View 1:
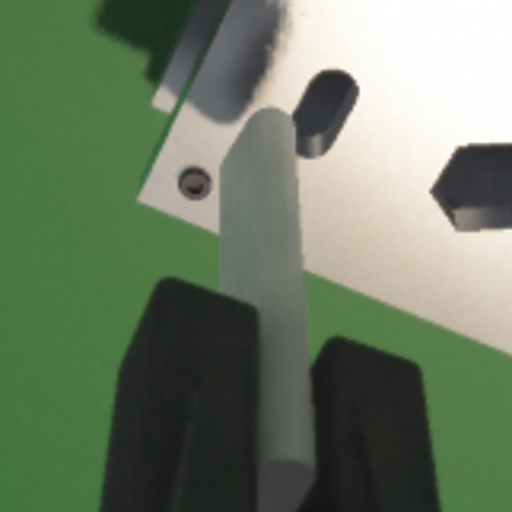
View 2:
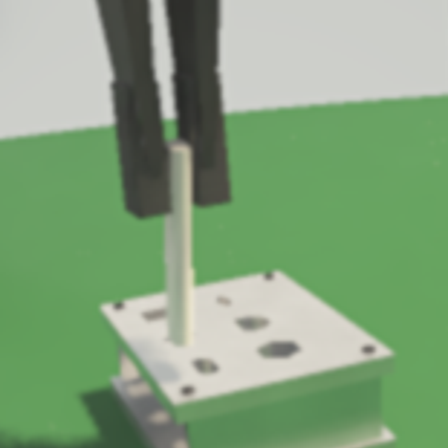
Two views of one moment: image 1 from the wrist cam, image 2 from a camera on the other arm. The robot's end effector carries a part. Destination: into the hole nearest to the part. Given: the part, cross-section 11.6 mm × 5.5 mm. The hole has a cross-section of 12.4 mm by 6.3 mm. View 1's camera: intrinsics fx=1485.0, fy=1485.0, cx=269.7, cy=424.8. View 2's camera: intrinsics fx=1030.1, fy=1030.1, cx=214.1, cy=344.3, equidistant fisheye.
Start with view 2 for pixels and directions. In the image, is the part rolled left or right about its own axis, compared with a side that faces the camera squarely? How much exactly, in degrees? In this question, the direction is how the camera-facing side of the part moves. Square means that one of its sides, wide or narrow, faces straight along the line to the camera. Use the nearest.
Unclear from this view: probably between 2° left and 31° right. A closer look or another angle would help.
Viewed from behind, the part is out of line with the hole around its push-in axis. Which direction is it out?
Clockwise
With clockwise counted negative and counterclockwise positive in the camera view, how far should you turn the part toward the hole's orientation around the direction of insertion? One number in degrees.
+3°
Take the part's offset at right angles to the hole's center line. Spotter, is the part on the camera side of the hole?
Yes
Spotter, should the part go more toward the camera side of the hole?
No
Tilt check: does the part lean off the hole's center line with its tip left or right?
Left
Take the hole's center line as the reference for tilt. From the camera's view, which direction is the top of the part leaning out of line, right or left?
Right
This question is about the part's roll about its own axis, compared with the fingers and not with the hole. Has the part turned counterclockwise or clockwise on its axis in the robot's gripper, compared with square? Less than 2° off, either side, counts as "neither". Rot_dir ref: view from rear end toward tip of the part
Clockwise
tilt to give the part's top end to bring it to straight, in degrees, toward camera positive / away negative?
-4°
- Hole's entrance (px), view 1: [321, 114]
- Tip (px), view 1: [257, 149]
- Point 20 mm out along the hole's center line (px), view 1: [326, 196]
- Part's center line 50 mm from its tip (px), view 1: [265, 461]
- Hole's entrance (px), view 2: [205, 365]
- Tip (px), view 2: [179, 338]
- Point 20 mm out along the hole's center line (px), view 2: [198, 299]
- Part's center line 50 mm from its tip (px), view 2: [176, 163]
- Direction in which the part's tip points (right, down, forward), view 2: [0.00, 0.90, 0.43]
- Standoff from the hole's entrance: 11 mm
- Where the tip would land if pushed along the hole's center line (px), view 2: [183, 374]
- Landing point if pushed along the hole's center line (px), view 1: [257, 106]
